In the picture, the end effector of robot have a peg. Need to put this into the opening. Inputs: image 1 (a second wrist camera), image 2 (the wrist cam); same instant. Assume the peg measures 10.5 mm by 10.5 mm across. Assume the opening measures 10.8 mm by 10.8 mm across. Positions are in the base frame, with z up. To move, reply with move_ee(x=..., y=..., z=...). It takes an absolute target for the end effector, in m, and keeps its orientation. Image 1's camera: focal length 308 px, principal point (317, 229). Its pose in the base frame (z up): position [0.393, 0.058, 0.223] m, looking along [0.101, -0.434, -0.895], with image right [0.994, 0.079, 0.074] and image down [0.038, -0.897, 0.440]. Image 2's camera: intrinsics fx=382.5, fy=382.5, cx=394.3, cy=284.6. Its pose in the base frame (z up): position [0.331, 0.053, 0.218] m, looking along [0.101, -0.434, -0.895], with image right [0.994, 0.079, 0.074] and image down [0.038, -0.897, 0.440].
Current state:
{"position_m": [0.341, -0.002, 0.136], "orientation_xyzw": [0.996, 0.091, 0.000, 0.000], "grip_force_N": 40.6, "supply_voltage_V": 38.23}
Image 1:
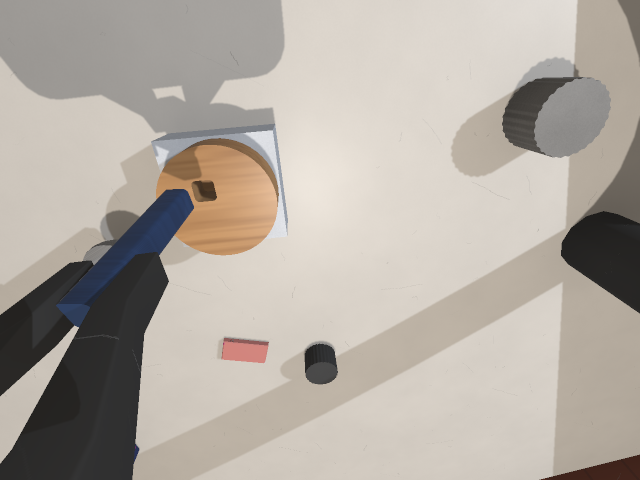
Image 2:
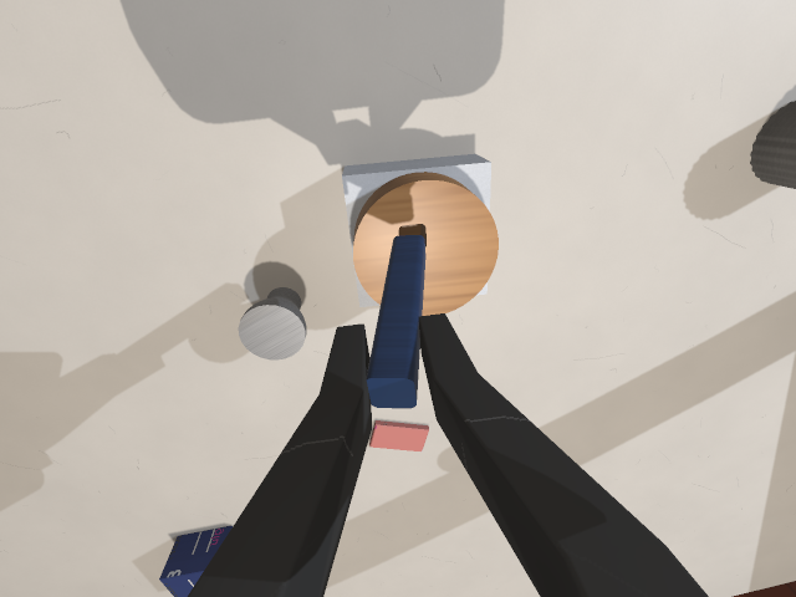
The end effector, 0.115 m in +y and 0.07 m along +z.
move_ee(x=0.341, y=0.113, z=0.206)
